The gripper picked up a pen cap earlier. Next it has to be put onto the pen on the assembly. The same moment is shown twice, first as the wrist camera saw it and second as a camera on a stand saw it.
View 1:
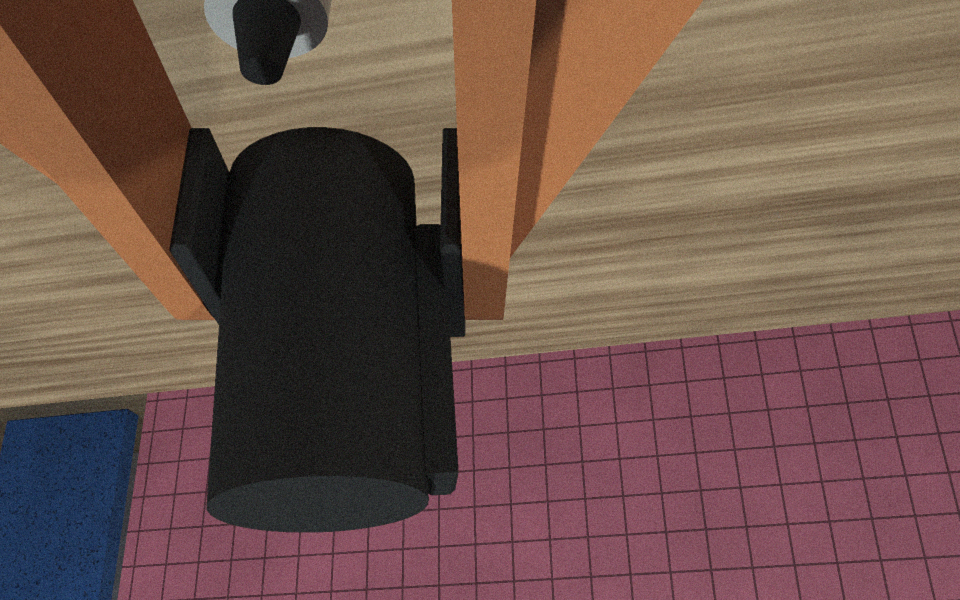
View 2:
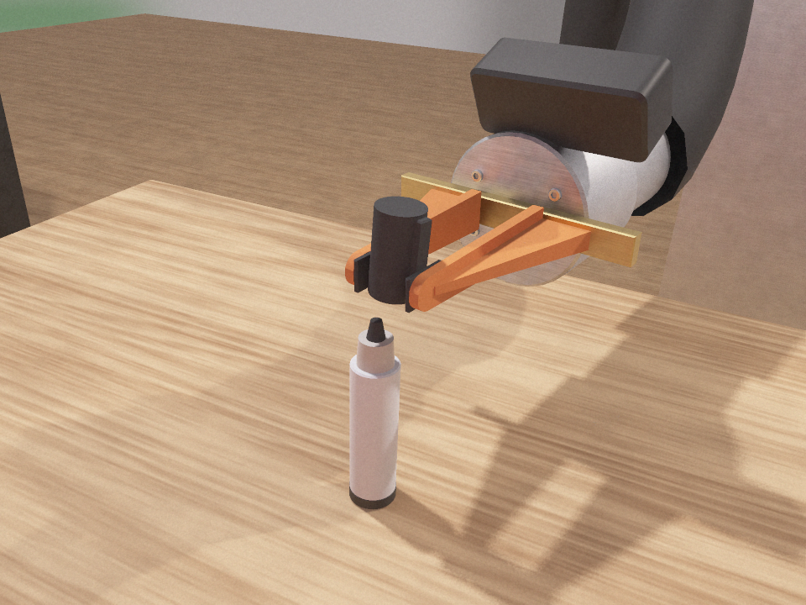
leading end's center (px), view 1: [323, 182]
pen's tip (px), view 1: [261, 71]
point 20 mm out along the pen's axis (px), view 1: [242, 251]
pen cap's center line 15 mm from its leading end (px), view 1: [321, 330]
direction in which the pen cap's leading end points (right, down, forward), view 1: [-0.07, -0.89, 0.45]
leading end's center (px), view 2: [393, 292]
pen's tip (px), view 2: [376, 320]
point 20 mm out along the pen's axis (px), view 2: [377, 266]
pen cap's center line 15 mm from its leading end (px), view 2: [397, 250]
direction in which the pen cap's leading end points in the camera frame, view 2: [-0.09, 0.87, 0.49]
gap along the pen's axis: 13.0 mm
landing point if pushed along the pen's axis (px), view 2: [392, 326]
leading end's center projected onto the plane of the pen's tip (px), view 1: [330, 69]
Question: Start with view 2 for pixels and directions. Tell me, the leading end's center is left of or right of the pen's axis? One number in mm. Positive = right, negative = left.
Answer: 5.3
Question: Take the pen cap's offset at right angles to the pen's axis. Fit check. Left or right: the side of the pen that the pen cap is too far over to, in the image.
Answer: Right
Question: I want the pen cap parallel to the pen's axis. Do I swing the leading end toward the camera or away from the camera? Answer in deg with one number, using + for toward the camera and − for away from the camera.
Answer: 0.7
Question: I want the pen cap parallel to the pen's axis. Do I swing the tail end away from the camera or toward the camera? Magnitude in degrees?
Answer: 0.7° away
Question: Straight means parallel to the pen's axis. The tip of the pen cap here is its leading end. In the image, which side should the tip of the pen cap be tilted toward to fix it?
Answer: Right
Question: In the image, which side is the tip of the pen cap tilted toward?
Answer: Left
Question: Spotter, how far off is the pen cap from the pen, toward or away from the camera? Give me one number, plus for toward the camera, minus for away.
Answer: +4.1 mm
